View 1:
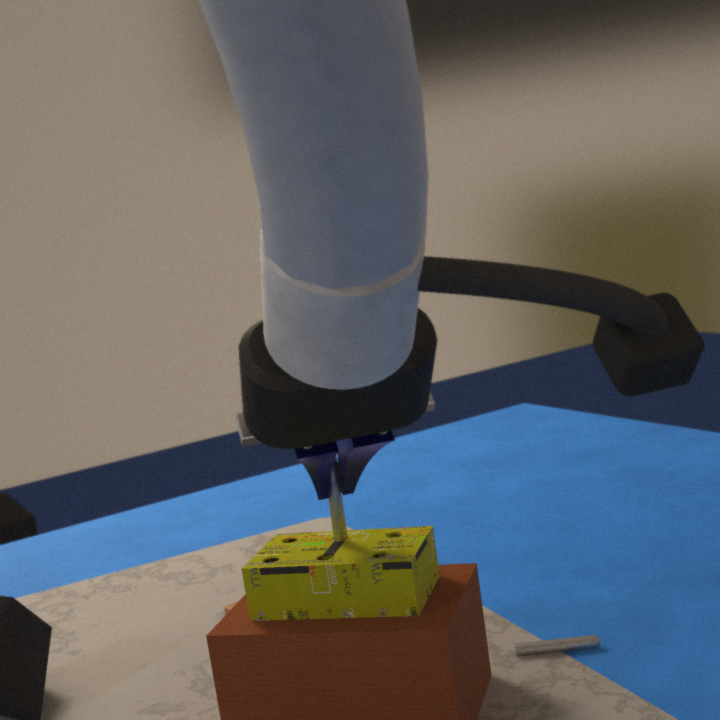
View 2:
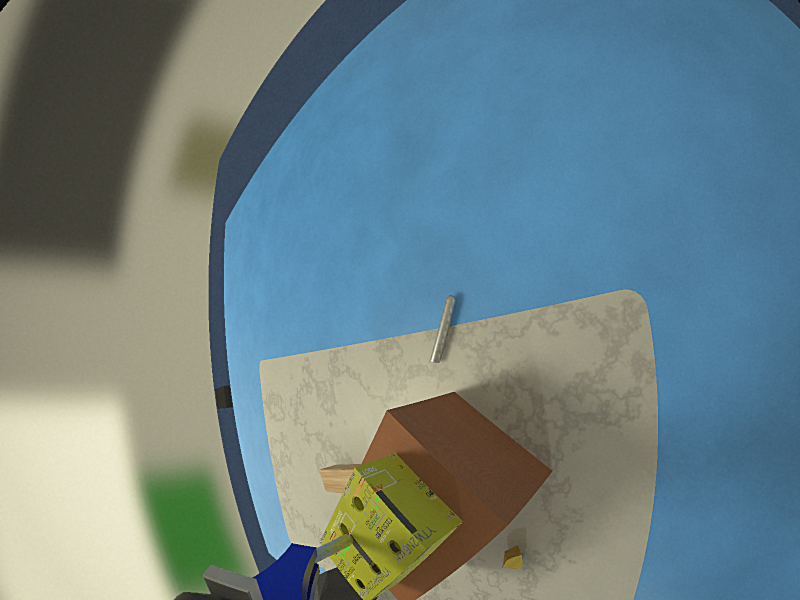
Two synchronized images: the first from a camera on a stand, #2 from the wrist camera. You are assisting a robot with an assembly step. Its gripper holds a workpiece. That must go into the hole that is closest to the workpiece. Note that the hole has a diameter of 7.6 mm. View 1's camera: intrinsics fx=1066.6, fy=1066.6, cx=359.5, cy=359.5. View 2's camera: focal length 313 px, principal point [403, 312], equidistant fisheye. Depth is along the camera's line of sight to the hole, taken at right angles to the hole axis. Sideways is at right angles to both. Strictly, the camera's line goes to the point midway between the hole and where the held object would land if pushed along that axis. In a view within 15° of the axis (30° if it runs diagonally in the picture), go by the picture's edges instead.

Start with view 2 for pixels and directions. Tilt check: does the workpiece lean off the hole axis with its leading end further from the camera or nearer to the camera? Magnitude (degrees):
2° further

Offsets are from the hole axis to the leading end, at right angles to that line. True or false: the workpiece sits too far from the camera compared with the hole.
False

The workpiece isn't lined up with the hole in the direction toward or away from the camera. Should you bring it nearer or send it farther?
Farther

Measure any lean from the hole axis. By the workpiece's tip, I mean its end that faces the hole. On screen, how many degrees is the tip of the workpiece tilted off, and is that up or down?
2°, up
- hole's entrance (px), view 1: [341, 537]
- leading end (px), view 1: [341, 541]
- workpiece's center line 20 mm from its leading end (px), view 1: [336, 503]
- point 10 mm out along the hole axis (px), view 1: [338, 518]
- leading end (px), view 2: [351, 537]
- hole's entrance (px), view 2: [343, 529]
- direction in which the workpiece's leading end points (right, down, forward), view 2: [0.64, 0.03, 0.77]
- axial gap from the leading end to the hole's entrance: 0.2 mm
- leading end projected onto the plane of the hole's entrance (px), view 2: [351, 537]
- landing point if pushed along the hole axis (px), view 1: [341, 541]
